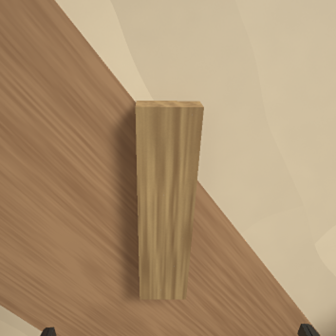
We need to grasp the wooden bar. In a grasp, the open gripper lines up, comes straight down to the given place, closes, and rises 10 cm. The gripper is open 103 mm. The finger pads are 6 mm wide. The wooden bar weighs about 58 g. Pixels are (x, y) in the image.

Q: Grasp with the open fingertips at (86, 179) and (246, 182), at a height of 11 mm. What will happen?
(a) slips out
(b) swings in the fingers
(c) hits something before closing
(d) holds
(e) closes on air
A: d
